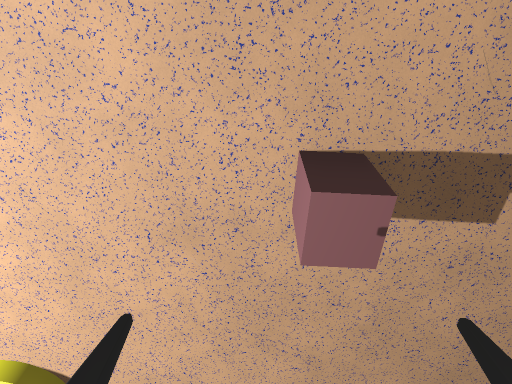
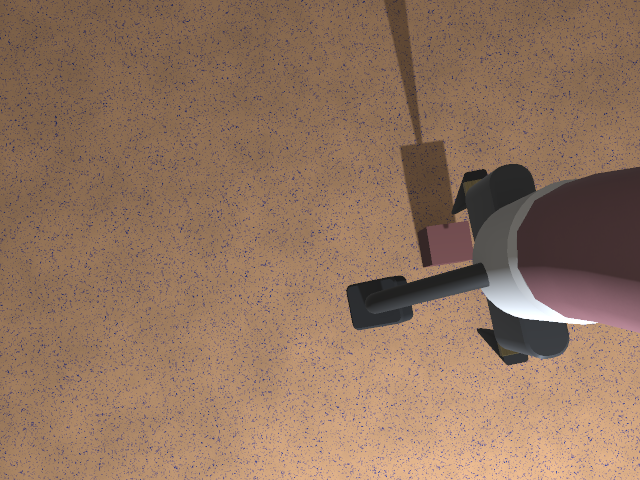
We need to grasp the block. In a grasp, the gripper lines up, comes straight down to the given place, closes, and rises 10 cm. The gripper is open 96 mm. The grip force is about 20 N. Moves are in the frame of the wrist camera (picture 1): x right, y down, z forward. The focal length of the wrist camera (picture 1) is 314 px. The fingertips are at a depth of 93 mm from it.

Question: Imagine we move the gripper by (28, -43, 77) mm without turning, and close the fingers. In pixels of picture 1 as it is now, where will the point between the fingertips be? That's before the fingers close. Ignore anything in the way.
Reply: (328, 182)

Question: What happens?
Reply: It's held firmly, and lifts cleanly.
